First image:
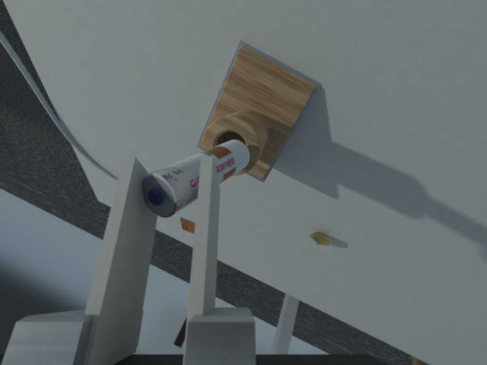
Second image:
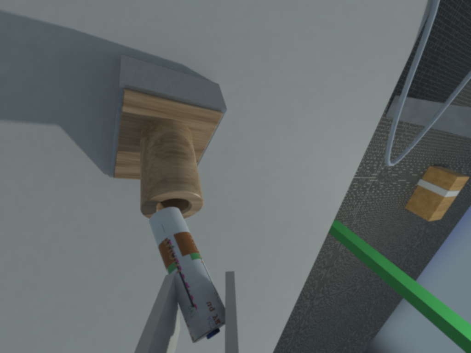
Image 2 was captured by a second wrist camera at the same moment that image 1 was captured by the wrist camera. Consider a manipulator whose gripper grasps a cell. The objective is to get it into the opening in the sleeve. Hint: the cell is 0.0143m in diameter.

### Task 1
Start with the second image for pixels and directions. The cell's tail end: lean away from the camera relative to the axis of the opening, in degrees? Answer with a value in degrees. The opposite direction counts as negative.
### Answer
-4
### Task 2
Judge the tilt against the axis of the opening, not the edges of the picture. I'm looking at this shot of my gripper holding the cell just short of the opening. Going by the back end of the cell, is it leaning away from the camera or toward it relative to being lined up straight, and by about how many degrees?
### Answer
Toward the camera, 4°
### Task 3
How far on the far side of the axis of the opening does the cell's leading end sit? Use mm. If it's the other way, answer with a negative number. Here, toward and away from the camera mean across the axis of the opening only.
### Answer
-1.3
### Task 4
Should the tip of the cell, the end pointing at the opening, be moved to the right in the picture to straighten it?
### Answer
Yes
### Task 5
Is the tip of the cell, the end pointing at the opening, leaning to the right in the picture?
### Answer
No
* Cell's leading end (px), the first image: (236, 154)
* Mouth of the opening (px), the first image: (230, 147)
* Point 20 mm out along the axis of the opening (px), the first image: (219, 158)
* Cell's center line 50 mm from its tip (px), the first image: (156, 196)
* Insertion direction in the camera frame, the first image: [0.18, -0.36, 0.91]
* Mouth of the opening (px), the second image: (173, 207)
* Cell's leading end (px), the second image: (164, 216)
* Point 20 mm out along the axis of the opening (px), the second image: (177, 248)
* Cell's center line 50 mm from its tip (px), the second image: (212, 331)
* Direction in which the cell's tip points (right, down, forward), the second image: [-0.49, -0.71, 0.50]
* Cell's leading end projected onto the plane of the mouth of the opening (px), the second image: (164, 207)
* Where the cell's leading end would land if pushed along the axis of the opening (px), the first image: (238, 152)
